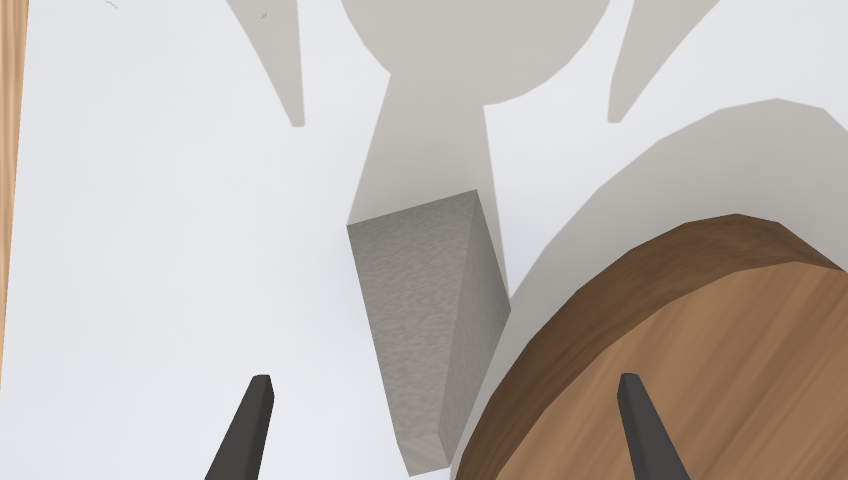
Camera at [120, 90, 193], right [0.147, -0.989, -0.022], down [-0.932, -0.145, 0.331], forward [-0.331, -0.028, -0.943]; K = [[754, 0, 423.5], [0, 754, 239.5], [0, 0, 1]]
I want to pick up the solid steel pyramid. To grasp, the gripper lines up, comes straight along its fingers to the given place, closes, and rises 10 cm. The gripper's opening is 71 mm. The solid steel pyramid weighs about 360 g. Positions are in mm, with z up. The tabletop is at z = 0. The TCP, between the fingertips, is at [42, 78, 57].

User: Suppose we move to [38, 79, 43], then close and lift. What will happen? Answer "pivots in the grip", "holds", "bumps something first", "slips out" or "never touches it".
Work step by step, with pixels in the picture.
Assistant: Open fingertips: [279, 368] and [596, 366]
Their height above the table: 43 mm
Way in: clear.
The fingers overlap it by 19 mm from their tips.
Width at the pads: 22 mm
Once gripped, the pads press on it about 15° from head-on.
Weight: about 360 g
Center of mass: [428, 308]
The pads can hold that.
Answer: holds
